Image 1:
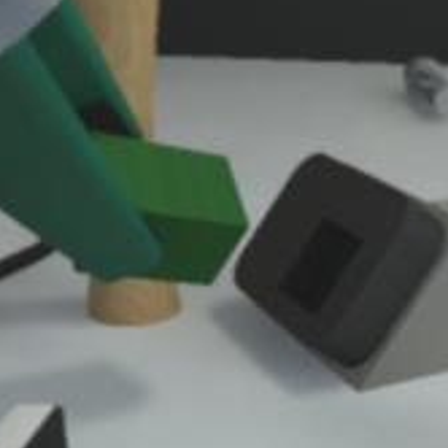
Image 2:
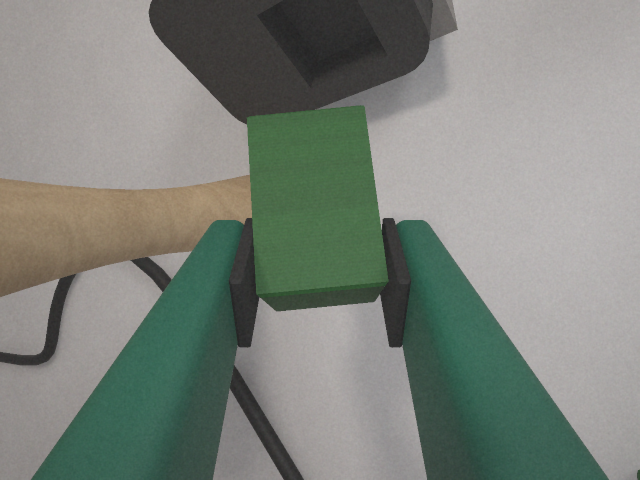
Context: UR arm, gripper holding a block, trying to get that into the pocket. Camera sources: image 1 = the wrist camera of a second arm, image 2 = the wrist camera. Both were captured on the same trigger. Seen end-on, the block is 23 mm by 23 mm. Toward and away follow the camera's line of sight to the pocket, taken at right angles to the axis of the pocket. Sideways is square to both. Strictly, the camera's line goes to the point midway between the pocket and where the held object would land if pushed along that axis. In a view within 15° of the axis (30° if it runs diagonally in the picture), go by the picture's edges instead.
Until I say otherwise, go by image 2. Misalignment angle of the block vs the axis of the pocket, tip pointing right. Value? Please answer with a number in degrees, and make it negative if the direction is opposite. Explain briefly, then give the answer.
Tip at [308, 137]
30 mm back along its center line: [321, 271]
If it were straight, that would be at [277, 255]
The difference has a component of 49.3 px right
At about 5.17 px/mm, that's 49.3 / 5.17 = 9.5 mm
Its back end leans asin(9.5 / 30) = 18° that way, so its tip points left
Answer: -18

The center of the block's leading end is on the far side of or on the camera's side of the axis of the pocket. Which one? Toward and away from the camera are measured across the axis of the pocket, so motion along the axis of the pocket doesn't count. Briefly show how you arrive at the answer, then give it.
Image 2: tip at [308, 137], pocket at [323, 35]
Image 1: tip at [220, 222], pocket at [318, 265]
Let g be the gap along the axis, d the offset away from image 2's camera, and s the offset to the right in image 2
s ≈ 3.1 mm
In image 2 it looks 20.3 mm out along the axis: 0.58 g + 0.81 d - 0.02 s = 20.3
In image 1 it looks 26.4 mm out along the axis: 0.85 g + 0.39 d - 0.36 s = 26.4
Solving: g = 31.0 mm, d = 2.9 mm
Answer: far side

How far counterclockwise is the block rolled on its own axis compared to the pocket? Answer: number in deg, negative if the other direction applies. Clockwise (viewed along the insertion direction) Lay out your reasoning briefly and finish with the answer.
Across its tip, its midline runs from [259, 142] to [358, 133]
Matched to the pocket, that would run from [270, 154] to [351, 119]
So it's rolled about 32° clockwise
Answer: -32

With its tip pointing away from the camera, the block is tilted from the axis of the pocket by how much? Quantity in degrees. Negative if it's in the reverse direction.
-12

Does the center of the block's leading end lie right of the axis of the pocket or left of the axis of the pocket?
right

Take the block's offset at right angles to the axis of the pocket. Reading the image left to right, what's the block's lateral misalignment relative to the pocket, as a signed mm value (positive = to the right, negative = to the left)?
+3.1 mm
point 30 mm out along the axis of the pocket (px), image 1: [232, 209]
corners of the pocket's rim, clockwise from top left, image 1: [323, 216], [364, 240], [313, 317], [276, 288]
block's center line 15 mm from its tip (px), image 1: [165, 214]
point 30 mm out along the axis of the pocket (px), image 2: [298, 121]
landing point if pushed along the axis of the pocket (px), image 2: [332, 49]
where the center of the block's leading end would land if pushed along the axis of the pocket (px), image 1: [310, 278]
